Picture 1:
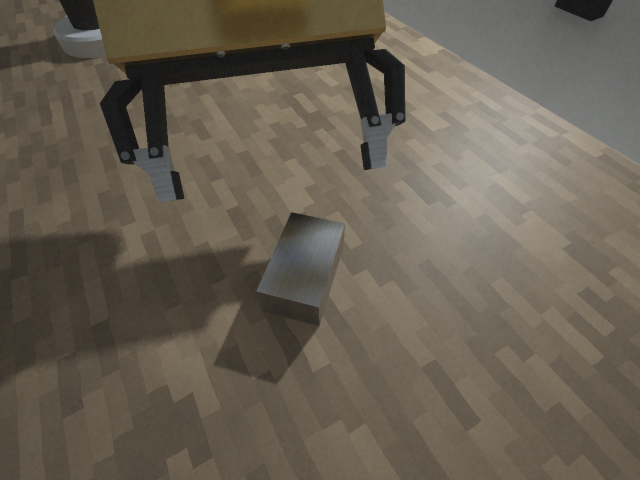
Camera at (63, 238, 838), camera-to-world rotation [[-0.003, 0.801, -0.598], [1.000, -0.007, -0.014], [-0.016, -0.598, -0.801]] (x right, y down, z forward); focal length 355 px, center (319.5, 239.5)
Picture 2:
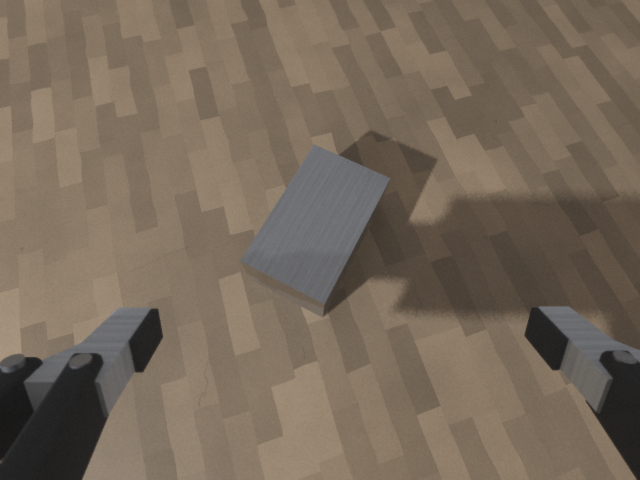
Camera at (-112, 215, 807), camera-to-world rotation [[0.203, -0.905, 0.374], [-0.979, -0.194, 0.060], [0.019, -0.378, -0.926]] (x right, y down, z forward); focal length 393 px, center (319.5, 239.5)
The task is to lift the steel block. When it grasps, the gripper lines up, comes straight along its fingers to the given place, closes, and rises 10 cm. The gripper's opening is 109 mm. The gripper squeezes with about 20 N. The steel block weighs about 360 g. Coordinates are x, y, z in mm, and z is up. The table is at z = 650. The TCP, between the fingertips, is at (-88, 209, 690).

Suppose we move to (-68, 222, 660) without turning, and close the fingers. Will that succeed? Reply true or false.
true

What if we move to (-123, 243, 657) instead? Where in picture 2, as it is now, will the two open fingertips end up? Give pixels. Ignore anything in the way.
(66, 418) and (380, 415)

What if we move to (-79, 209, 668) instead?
(194, 307) and (498, 306)

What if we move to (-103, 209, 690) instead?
(142, 375) and (526, 372)
